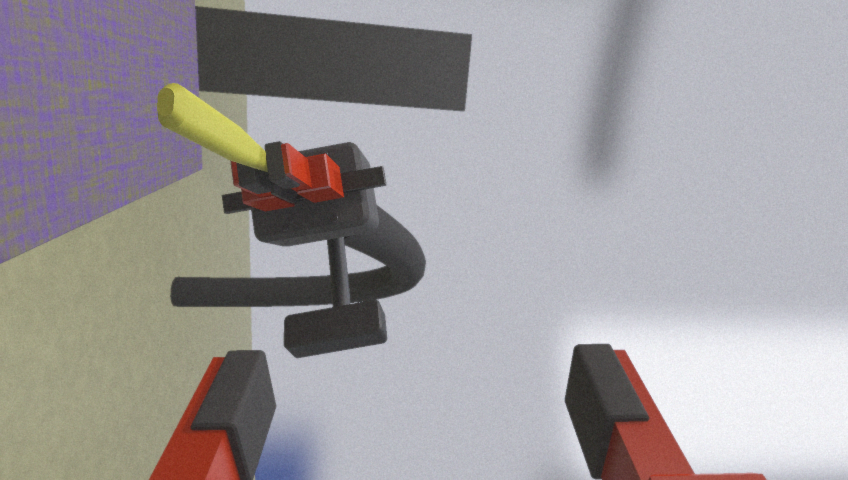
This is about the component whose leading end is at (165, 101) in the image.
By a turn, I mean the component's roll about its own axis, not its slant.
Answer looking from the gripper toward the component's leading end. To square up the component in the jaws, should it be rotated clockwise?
yes
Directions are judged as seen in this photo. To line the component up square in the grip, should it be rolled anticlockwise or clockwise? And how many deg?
anticlockwise, 11.6 degrees
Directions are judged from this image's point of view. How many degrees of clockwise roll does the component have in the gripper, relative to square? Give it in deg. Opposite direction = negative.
11.6
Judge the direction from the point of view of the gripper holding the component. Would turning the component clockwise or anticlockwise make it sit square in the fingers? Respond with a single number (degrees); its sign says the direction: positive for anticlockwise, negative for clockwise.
-11.6
